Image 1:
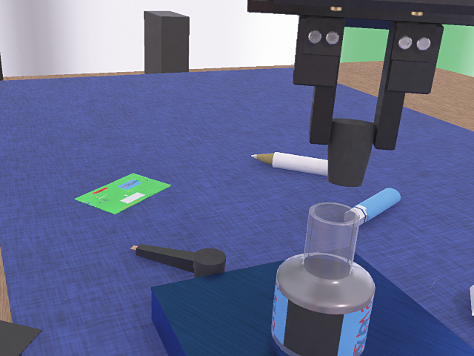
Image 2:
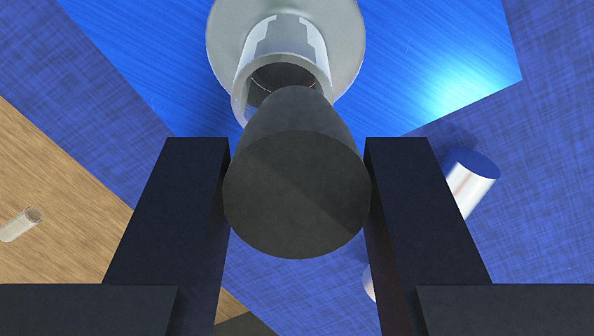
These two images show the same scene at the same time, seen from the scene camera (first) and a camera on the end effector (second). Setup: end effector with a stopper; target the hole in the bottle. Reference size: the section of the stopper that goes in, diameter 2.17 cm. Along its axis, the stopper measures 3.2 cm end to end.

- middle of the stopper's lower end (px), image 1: (344, 182)
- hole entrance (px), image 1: (334, 212)
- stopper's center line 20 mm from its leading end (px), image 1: (349, 144)
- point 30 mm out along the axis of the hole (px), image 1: (341, 159)
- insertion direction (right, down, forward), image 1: [-0.05, 0.92, 0.38]
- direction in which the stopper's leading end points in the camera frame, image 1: [-0.08, 0.97, 0.25]
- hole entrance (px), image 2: (282, 102)
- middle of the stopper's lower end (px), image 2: (295, 123)
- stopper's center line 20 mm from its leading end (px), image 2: (296, 164)
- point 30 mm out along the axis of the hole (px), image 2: (277, 171)
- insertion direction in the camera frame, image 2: [0.00, -0.59, 0.81]
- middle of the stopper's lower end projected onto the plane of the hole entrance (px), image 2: (295, 91)
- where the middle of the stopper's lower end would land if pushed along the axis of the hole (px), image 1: (340, 210)

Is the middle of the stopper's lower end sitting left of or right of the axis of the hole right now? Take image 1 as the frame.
right

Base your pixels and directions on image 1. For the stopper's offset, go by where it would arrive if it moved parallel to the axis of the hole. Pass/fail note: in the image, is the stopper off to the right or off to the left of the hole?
Off to the right

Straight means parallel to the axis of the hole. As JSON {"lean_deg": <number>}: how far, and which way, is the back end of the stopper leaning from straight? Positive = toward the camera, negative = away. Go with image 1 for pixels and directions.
{"lean_deg": -8}

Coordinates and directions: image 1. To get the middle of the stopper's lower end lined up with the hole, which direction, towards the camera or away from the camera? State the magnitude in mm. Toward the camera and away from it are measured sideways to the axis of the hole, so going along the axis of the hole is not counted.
3.6 mm towards

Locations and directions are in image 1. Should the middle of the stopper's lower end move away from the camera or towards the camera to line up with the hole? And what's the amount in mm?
3.6 mm towards
